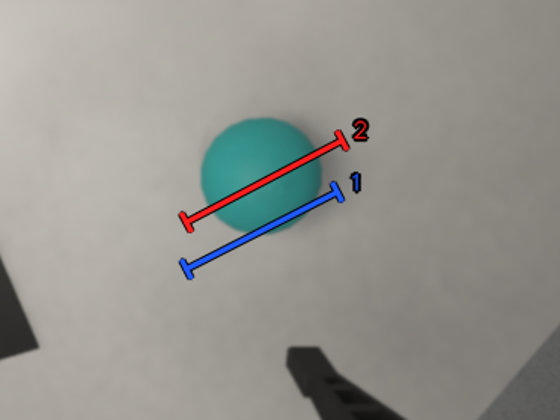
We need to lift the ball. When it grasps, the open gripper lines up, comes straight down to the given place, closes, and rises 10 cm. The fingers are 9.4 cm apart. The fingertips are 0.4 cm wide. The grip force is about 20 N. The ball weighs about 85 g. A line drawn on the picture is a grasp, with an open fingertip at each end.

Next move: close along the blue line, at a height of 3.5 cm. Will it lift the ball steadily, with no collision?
No.
